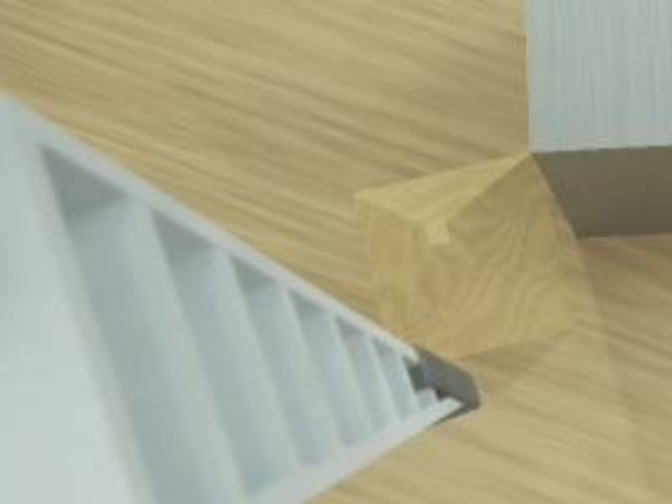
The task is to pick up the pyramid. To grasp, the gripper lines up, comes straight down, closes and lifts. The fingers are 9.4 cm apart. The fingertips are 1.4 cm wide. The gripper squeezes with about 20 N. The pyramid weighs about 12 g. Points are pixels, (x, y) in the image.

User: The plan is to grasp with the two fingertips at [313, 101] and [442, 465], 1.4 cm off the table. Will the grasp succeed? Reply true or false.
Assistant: false
